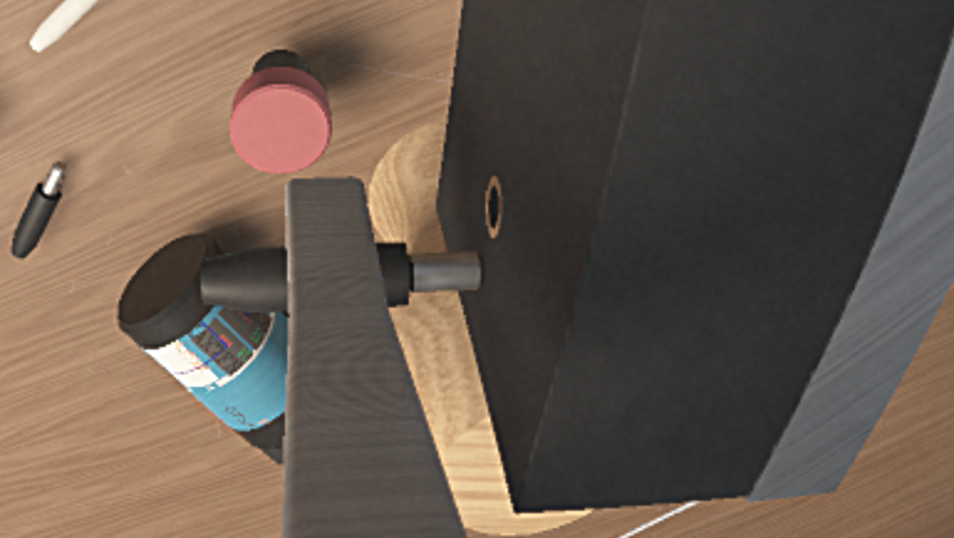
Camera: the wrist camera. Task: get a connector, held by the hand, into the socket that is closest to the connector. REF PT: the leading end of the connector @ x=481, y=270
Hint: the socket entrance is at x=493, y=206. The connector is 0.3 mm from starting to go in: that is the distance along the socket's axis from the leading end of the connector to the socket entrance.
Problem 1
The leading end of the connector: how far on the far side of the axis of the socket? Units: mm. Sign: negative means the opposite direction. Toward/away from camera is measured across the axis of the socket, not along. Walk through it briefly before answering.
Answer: Tip at x=481, y=270, socket at x=493, y=206
Gap along the axis ≈ 0.3 mm
Pushed straight in, it lands at x=483, y=270
Its miss has a component of 9.5 px to the far side
Scale that way ≈ 1.75 px/mm
Offset = 9.5 / 1.75 = 5.4 mm
Answer: 5.4
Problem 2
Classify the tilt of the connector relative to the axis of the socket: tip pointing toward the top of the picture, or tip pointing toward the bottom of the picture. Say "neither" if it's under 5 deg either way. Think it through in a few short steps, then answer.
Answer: Tip at x=481, y=270
30 mm back along its center line: x=270, y=279
If it were straight, that would be at x=270, y=268
The difference has a component of 11.1 px toward the bottom of the picture
At about 7.17 px/mm, that's 11.1 / 7.17 = 1.5 mm
Its back end leans asin(1.5 / 30) = 3° that way, so its tip points toward the top of the picture
Answer: neither
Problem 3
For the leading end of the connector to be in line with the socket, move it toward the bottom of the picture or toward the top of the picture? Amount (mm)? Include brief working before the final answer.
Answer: Tip at x=481, y=270, socket at x=493, y=206
Gap along the axis ≈ 0.3 mm
Pushed straight in, it lands at x=483, y=270
Its miss has a component of 63.8 px toward the bottom of the picture
Scale that way ≈ 7.17 px/mm
Offset = 63.8 / 7.17 = 8.9 mm
Answer: 8.9 mm up
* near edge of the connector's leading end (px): x=484, y=271
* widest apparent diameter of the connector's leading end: 27 px
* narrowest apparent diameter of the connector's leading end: 6 px
